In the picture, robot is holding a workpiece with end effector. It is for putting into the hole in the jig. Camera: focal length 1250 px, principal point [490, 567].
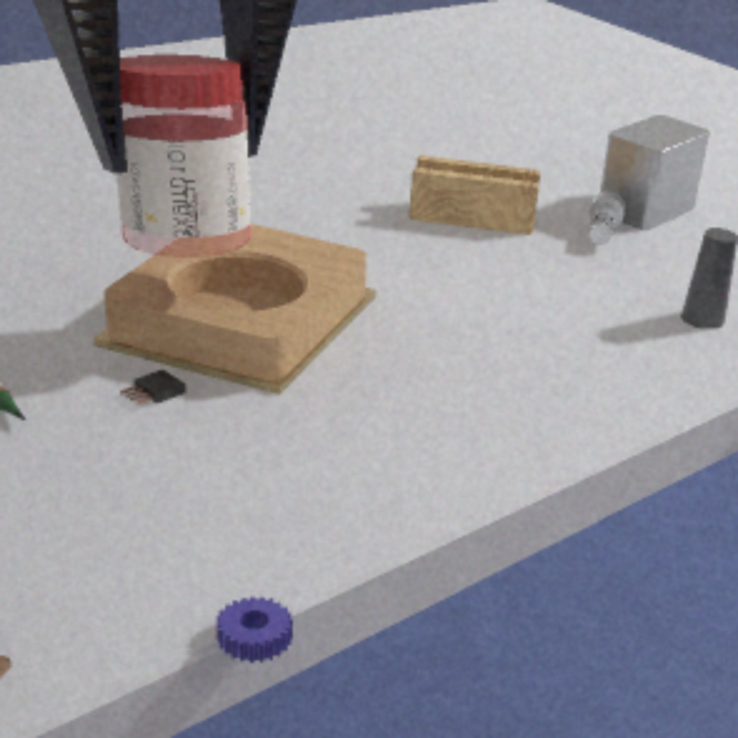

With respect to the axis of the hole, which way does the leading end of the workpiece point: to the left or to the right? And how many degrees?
1 degree right
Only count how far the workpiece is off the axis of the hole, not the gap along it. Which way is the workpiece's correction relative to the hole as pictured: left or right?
Right
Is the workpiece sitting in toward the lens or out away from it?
in
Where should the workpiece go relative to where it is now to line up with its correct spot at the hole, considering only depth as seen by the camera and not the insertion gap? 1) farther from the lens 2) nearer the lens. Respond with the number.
1
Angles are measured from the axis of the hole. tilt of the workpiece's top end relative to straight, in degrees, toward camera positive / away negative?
-8°
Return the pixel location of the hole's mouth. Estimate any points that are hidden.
[238, 280]
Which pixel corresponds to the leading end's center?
[187, 240]
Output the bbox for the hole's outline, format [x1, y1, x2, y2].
[172, 253, 303, 309]
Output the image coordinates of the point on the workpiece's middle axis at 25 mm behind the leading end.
[183, 178]
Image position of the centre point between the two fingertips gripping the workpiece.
[182, 162]
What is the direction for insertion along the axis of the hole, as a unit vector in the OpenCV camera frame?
[-0.10, 0.79, 0.61]
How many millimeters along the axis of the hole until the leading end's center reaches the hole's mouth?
21.9 mm
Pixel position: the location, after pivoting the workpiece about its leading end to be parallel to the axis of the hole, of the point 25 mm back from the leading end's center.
[184, 180]
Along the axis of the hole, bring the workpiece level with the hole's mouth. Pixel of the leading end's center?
[190, 289]
